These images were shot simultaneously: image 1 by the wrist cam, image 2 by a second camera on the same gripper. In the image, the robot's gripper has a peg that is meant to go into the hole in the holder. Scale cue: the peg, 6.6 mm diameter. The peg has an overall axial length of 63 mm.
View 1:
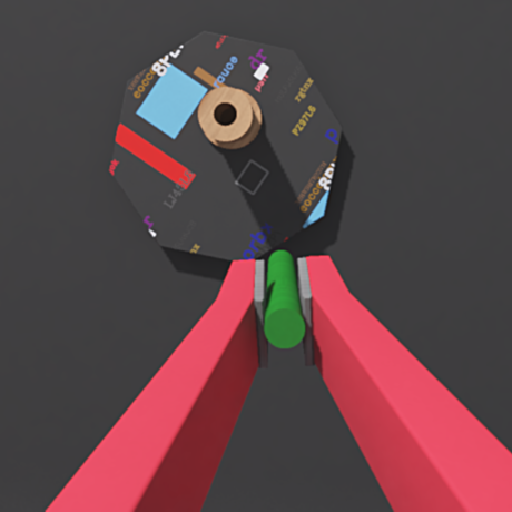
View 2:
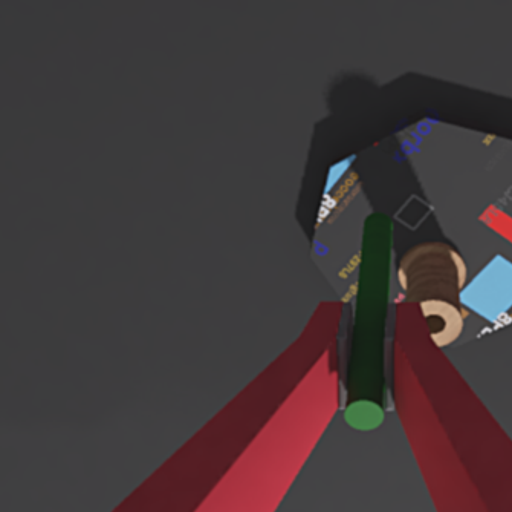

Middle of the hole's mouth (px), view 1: [225, 114]
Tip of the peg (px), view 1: [281, 262]
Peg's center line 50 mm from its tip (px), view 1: [283, 309]
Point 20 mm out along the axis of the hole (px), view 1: [219, 109]
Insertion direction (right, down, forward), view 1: [0.00, -0.04, 1.00]
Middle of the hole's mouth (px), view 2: [433, 324]
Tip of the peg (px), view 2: [378, 224]
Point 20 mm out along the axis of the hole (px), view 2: [434, 372]
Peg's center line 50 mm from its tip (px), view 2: [367, 365]
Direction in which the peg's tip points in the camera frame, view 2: [0.01, -0.57, 0.82]
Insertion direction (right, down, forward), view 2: [0.01, -0.57, 0.82]
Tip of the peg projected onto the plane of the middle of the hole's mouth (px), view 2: [380, 189]
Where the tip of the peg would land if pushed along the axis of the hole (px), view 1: [280, 252]

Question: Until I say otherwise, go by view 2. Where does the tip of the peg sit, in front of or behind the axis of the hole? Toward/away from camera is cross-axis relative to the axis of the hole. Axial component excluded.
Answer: In front

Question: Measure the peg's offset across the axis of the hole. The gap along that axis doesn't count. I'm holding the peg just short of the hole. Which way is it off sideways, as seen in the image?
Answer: Left.

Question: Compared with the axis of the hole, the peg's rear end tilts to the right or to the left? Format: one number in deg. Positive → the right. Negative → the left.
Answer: 0.0

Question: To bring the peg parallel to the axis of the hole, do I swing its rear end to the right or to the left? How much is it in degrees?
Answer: 0.0°

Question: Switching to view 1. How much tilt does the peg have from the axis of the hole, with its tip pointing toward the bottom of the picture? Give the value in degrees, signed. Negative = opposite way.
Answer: 0.1

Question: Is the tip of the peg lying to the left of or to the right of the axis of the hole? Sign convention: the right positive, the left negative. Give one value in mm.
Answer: 15.8

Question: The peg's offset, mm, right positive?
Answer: 15.8 mm
